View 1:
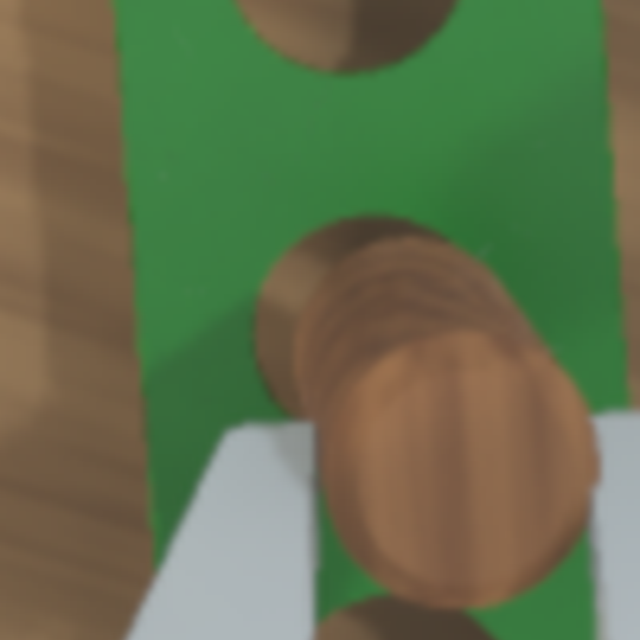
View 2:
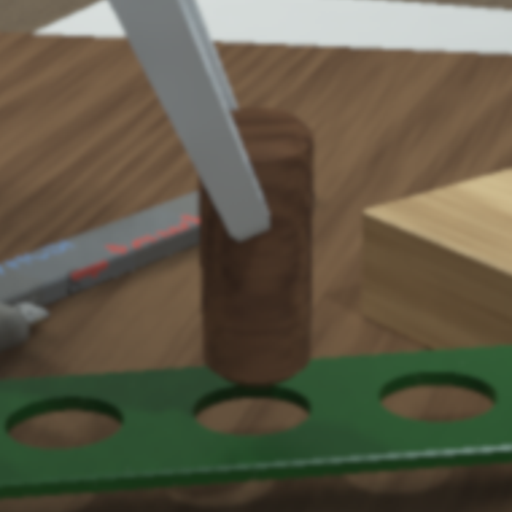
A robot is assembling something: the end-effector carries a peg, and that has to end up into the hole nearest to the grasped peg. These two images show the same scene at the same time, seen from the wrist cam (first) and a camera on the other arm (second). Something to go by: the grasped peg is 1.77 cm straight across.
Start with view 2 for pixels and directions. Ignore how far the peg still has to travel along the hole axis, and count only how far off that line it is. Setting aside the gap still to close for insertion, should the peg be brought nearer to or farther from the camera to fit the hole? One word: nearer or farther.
farther

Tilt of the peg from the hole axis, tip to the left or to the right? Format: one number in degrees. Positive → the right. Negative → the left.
-1

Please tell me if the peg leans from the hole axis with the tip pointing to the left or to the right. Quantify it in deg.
1° left

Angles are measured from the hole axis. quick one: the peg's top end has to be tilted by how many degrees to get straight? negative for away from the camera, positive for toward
-6°

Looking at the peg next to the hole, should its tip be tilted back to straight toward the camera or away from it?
Its tip should be tilted back toward the camera.

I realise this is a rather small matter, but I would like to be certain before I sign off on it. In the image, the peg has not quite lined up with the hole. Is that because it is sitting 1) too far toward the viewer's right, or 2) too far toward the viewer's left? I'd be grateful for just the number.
1

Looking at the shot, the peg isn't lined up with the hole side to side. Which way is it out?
Right

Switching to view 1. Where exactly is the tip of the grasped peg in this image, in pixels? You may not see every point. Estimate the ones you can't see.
(405, 346)

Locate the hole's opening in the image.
(373, 335)

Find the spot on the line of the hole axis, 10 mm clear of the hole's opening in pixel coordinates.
(370, 361)

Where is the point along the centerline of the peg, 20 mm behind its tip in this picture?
(431, 403)

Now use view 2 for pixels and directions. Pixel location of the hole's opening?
(251, 408)

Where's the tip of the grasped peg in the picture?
(257, 365)

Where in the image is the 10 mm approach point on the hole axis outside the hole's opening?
(250, 353)

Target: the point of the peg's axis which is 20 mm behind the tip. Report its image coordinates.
(256, 254)

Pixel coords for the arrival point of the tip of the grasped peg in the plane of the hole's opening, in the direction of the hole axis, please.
(258, 415)

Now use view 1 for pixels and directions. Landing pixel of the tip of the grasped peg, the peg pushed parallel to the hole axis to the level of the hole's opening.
(407, 323)
